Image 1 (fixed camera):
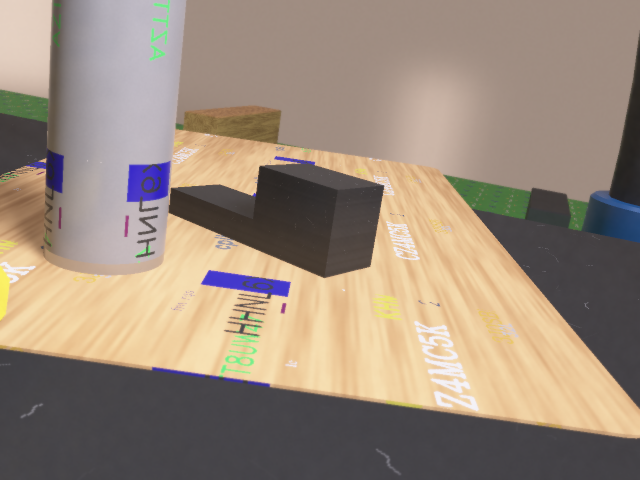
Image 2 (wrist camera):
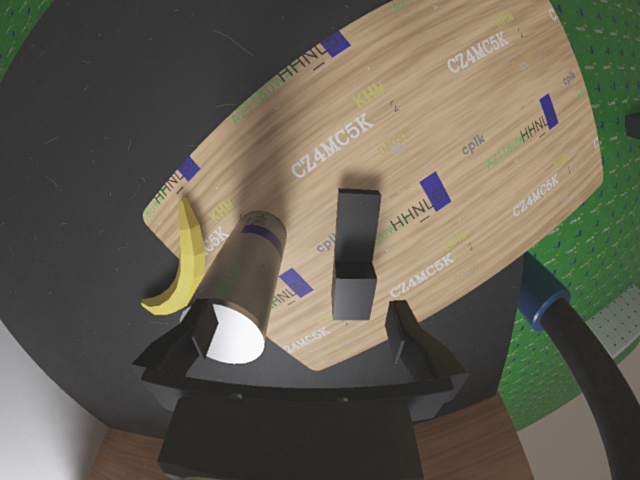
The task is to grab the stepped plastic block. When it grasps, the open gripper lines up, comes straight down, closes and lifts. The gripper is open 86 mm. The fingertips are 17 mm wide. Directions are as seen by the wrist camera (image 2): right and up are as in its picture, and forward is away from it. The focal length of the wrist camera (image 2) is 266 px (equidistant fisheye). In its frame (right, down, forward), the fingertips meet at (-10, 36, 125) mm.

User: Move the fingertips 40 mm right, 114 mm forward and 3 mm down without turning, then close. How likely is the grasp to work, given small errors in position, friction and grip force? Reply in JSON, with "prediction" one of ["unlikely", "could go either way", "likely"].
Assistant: {"prediction": "could go either way"}
